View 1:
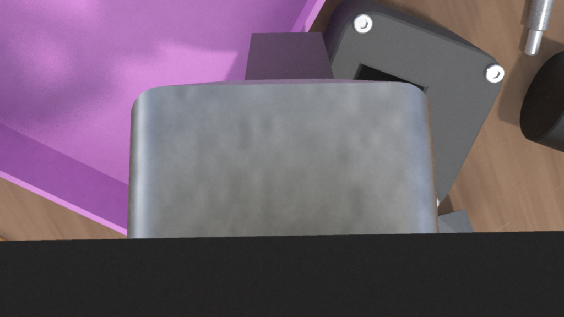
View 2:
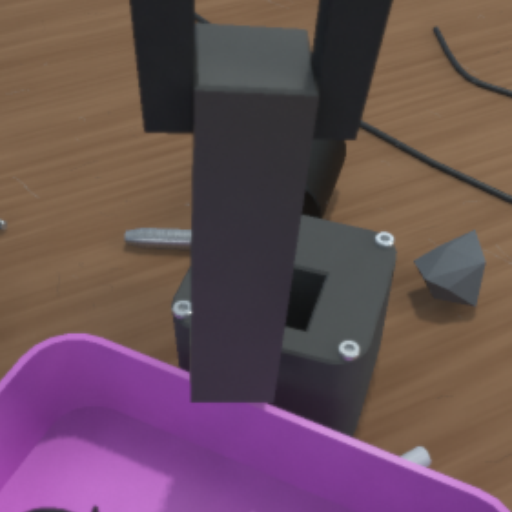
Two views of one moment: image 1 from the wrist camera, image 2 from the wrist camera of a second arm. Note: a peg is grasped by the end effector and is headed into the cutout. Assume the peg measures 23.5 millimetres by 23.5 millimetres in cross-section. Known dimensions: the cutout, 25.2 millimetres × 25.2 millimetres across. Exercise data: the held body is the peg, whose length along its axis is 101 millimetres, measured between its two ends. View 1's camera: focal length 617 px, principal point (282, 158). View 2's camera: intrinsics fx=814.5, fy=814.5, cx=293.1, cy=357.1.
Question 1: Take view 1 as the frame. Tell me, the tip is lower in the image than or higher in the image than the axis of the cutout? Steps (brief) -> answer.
Tip at (286, 65), cutout at (378, 108)
Gap along the axis ≈ 2.4 mm
Pushed straight in, it lands at (286, 64)
Its miss has a component of 43.7 px up in the image
Scale that way ≈ 2.75 px/mm
Offset = 43.7 / 2.75 = 15.9 mm
Answer: Higher
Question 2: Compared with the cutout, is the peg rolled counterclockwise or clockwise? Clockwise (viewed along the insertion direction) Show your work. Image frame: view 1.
Across its tip, its midline runs from (255, 66) to (318, 65)
Matched to the cutout, that would run from (256, 54) to (316, 76)
So it's rolled about 21° counterclockwise
Answer: Counterclockwise
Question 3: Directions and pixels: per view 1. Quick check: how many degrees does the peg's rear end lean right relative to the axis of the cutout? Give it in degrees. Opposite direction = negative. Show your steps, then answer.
Tip at (286, 65)
10 mm back along its center line: (287, 74)
If it were straight, that would be at (286, 71)
The difference has a component of 0.4 px right
At about 3.0 px/mm, that's 0.4 / 3.0 = 0.1 mm
Its rear end leans asin(0.1 / 10) = 1° that way, so its tip points left
Answer: 1
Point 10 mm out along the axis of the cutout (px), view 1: (382, 115)
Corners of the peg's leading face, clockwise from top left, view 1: (254, 34), (318, 33), (318, 95), (256, 96)
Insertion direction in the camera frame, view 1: [0.00, -0.35, 0.94]
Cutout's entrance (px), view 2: (278, 291)
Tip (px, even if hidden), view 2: (230, 371)
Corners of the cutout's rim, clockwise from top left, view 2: (253, 256), (326, 273), (305, 329), (228, 310)
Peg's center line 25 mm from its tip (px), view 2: (234, 313)
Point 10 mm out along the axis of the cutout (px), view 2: (279, 269)
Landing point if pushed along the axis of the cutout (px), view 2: (230, 376)
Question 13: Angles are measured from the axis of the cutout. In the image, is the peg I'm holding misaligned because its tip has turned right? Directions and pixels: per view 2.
No
